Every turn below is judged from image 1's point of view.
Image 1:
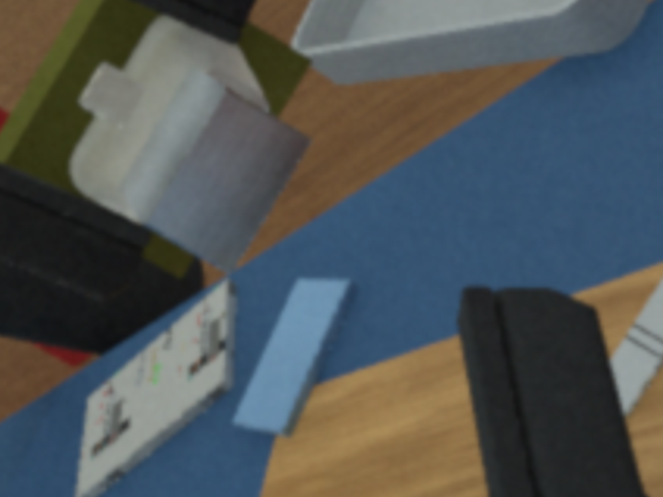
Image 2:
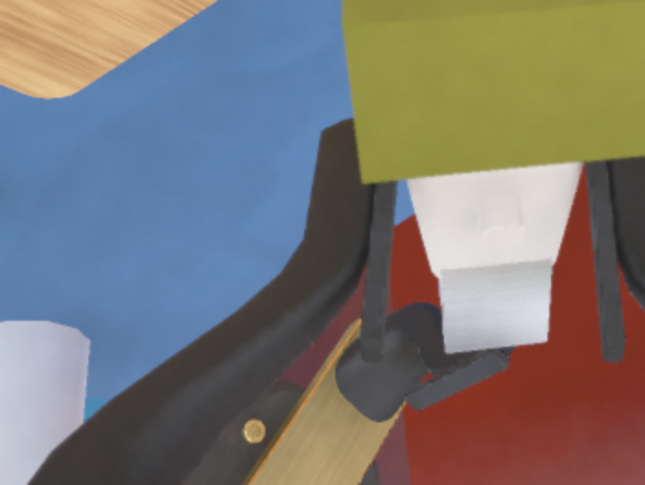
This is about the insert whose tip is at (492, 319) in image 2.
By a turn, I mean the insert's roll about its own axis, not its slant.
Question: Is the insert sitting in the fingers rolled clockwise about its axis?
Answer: yes

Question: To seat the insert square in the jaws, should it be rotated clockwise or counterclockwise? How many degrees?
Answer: counterclockwise, 7 deg
